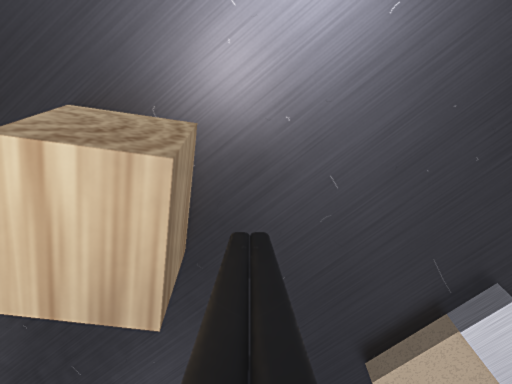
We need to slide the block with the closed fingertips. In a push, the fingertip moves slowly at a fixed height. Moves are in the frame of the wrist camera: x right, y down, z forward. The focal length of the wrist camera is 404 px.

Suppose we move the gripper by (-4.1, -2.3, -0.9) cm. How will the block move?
It slides, and turns counterclockwise by about 35° (seen from above).
